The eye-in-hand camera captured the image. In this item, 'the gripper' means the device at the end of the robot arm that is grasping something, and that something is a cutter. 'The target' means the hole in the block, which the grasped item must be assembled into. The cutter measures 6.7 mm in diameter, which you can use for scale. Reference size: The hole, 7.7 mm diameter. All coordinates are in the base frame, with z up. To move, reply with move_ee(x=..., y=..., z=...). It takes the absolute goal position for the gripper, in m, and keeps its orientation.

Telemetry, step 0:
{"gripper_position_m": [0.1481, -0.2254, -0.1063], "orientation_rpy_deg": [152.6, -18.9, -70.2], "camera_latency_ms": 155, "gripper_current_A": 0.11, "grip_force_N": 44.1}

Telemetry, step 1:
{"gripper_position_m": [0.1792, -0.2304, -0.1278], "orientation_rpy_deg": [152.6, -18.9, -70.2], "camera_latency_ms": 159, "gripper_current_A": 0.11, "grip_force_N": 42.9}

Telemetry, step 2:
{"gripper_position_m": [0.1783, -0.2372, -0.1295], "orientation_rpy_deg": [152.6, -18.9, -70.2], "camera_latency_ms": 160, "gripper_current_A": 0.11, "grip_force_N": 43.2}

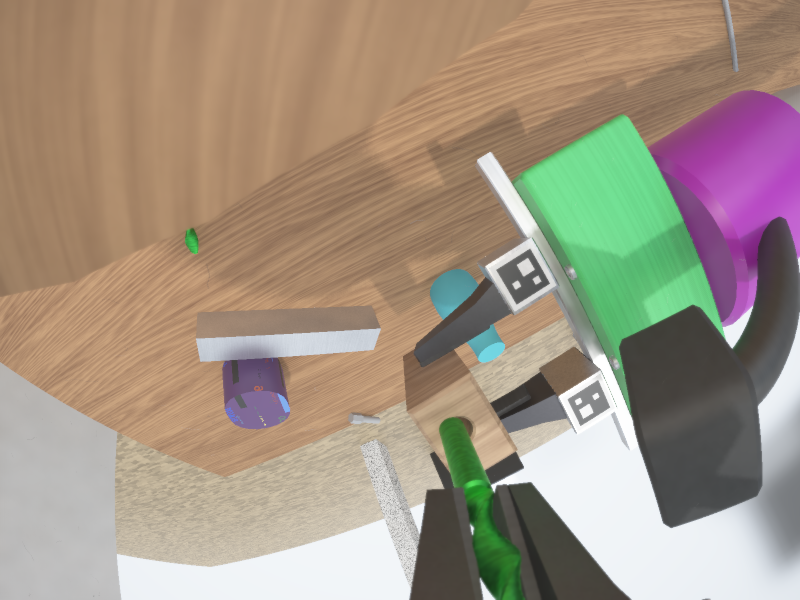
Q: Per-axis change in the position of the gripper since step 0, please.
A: [0.0302, -0.0118, -0.0232]
